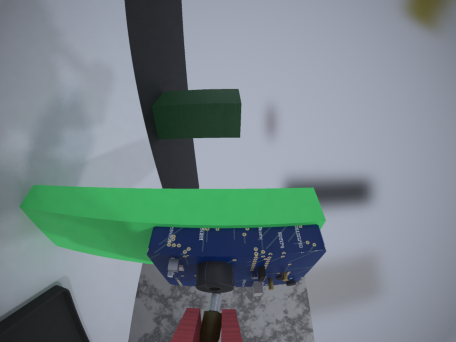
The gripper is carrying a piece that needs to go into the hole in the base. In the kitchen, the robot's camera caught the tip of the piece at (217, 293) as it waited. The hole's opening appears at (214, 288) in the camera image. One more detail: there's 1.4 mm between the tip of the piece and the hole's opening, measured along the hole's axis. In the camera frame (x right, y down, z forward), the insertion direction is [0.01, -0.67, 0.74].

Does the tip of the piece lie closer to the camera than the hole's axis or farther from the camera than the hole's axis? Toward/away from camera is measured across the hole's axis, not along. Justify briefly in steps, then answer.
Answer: Tip at (217, 293), hole at (214, 288)
Gap along the axis ≈ 1.4 mm
Pushed straight in, it lands at (217, 290)
Its miss has a component of 1.8 px farther from the camera
Scale that way ≈ 0.47 px/mm
Offset = 1.8 / 0.47 = 3.8 mm
Final answer: Farther
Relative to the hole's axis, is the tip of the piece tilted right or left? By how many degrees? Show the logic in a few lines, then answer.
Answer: Tip at (217, 293)
20 mm back along its center line: (210, 329)
If it were straight, that would be at (216, 329)
The difference has a component of 5.6 px left
At about 2.08 px/mm, that's 5.6 / 2.08 = 2.7 mm
Its rear end leans asin(2.7 / 20) = 8° that way, so its tip points right
Final answer: Right, 8°
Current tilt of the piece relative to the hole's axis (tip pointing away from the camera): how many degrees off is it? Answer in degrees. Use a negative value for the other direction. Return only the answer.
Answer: 0
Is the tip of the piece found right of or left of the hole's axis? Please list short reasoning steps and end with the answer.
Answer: Tip at (217, 293), hole at (214, 288)
Gap along the axis ≈ 1.4 mm
Pushed straight in, it lands at (217, 290)
Its miss has a component of 2.6 px right
Scale that way ≈ 1.96 px/mm
Offset = 2.6 / 1.96 = 1.3 mm
Final answer: Right
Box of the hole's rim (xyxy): [208, 287, 220, 290]
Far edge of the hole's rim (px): (214, 290)
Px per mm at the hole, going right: 2.0
